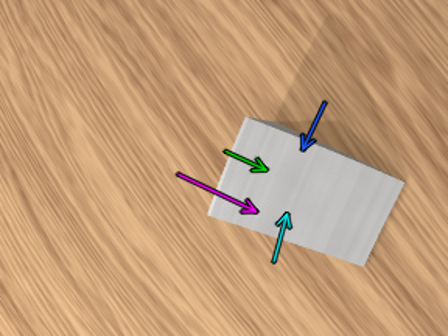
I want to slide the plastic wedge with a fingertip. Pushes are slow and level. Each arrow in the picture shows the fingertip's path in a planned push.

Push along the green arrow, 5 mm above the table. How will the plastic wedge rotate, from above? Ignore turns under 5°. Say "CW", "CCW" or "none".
none
